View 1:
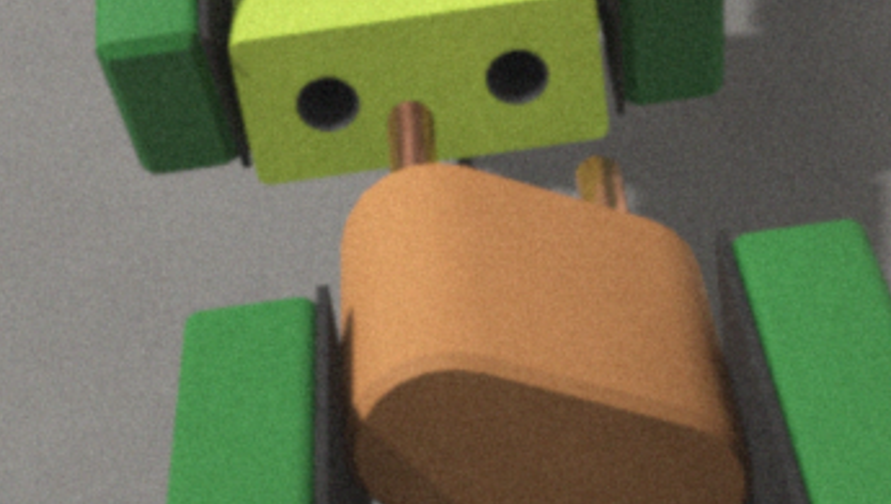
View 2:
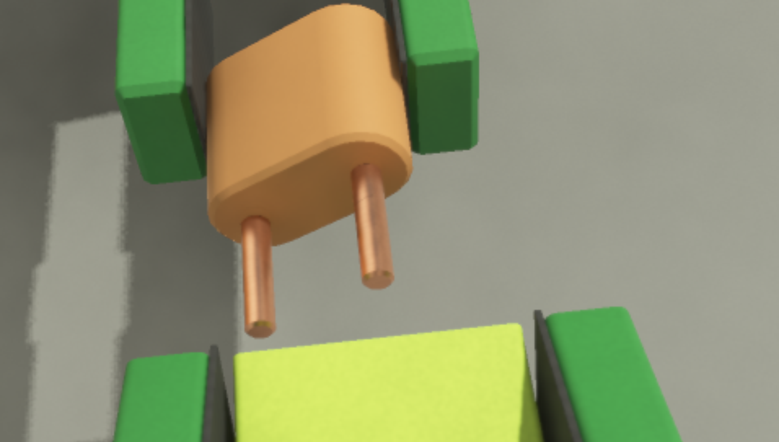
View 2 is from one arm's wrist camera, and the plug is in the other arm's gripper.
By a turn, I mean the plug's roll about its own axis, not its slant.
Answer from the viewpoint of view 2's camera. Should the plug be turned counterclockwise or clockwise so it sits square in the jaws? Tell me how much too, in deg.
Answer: clockwise, 28 deg
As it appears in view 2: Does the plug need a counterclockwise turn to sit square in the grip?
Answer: no
